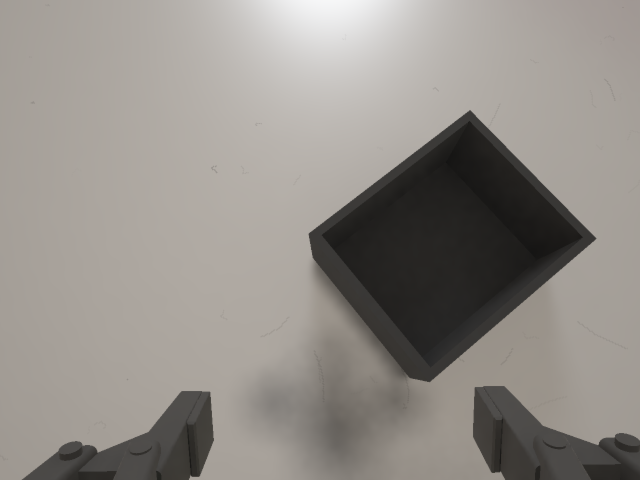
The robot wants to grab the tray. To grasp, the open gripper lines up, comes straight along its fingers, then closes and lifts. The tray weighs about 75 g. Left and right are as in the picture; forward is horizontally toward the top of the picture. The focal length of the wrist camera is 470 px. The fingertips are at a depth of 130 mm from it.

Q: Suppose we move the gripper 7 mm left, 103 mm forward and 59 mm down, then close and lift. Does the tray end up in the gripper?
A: No

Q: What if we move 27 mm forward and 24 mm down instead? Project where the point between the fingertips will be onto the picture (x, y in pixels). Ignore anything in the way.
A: [339, 323]

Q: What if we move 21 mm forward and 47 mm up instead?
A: [346, 322]
